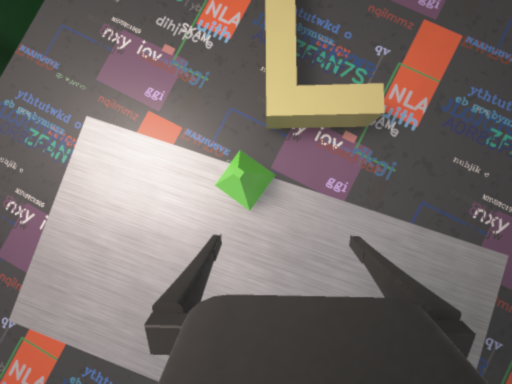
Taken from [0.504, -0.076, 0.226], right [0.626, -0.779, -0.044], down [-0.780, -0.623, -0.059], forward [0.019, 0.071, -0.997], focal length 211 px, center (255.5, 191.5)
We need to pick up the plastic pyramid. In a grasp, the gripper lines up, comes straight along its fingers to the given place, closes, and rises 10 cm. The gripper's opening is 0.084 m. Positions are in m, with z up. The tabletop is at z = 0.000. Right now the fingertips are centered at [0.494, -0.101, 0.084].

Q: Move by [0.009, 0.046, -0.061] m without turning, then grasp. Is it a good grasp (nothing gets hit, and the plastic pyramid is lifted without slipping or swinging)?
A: No.

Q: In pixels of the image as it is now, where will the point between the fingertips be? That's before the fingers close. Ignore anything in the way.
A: [246, 191]
